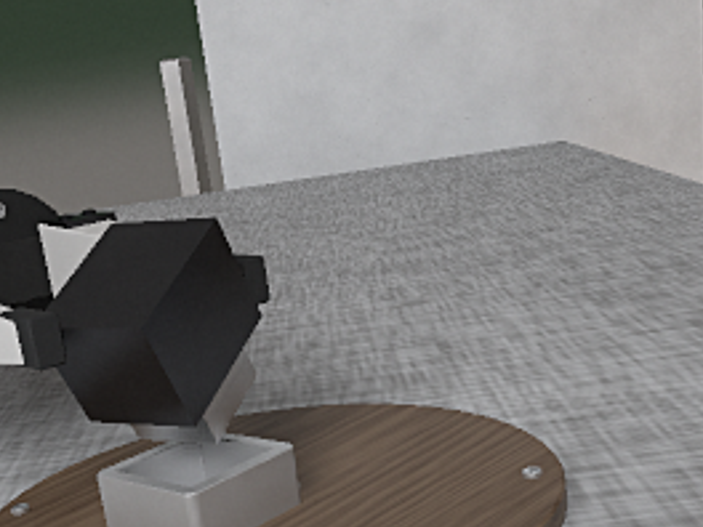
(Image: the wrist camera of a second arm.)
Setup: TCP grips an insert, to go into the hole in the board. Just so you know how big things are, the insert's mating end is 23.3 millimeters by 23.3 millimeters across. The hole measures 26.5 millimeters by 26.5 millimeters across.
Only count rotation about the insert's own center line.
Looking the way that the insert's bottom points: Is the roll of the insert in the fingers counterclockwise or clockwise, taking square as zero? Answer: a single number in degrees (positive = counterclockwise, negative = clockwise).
24
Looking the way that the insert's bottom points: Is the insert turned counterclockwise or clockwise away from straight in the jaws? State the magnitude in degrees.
Counterclockwise, 24°
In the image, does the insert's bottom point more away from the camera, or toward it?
Away
